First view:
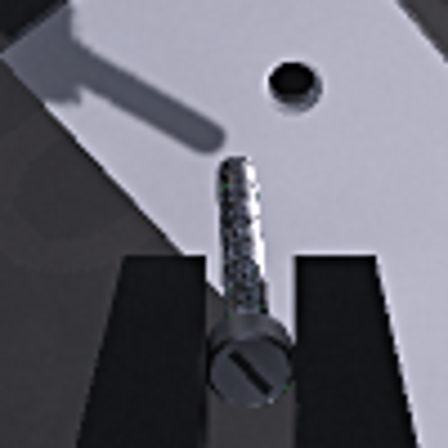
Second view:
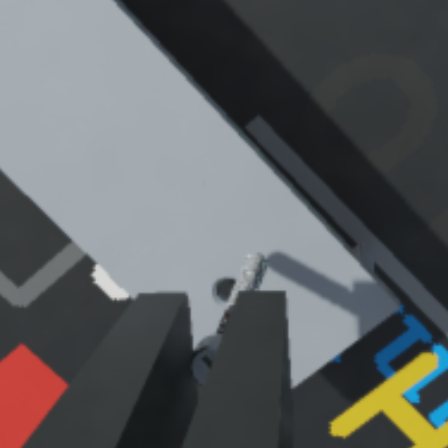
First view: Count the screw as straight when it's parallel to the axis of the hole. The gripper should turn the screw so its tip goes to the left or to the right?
So the tip goes to the right.

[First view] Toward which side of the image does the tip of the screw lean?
Left

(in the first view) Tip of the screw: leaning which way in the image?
Left

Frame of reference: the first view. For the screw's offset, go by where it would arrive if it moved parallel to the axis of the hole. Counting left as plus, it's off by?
4 mm

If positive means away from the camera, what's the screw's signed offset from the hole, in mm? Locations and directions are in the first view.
+6 mm

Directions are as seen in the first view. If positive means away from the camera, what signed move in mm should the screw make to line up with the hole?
-6 mm
